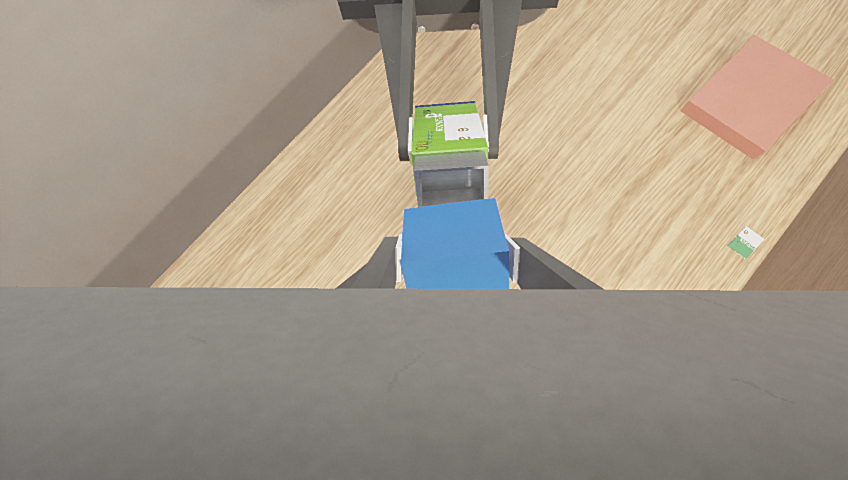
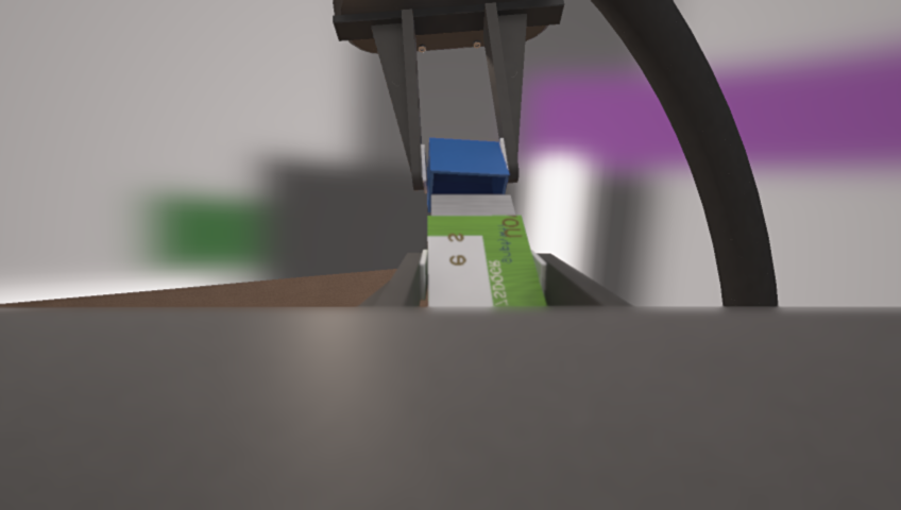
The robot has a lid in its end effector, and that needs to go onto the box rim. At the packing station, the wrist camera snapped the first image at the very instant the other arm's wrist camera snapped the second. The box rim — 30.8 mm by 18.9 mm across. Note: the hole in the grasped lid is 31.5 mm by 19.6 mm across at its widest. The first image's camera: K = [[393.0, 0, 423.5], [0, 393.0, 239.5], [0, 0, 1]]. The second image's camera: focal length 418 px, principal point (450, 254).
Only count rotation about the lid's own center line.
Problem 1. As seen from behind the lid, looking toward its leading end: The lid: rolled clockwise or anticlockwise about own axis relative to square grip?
Anticlockwise

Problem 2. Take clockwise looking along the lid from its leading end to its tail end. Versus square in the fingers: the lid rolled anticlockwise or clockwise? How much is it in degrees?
Clockwise, 9°

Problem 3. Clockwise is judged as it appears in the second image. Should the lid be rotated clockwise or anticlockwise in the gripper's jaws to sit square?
Anticlockwise

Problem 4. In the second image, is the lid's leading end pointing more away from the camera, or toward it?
Toward
